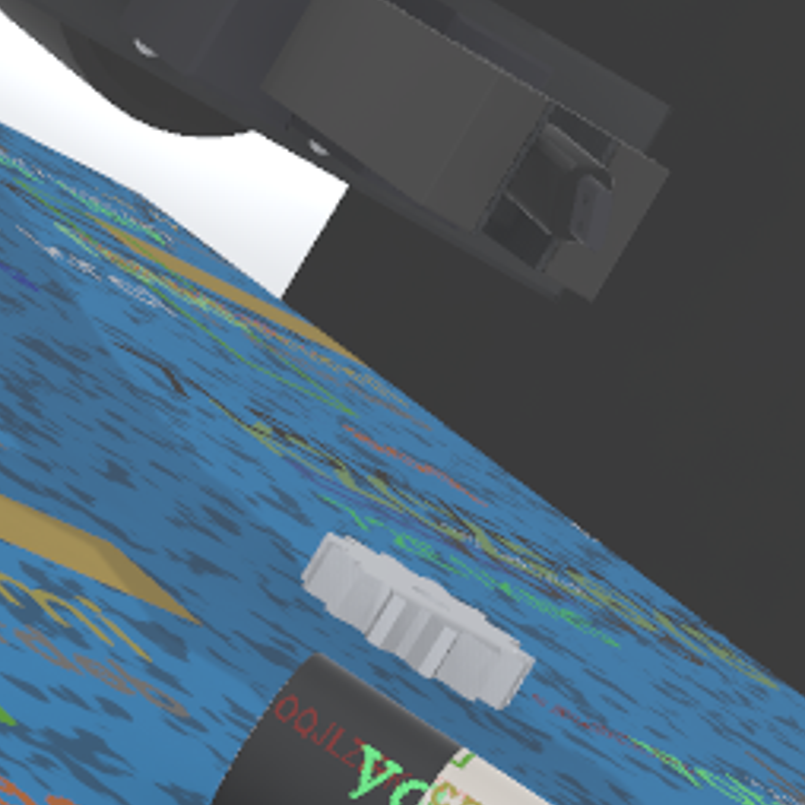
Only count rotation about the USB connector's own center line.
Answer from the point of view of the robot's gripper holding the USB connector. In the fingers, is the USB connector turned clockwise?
Yes
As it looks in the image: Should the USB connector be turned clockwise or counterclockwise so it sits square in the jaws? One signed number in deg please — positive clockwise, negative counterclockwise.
22
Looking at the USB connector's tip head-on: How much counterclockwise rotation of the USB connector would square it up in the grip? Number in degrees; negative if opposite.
-22
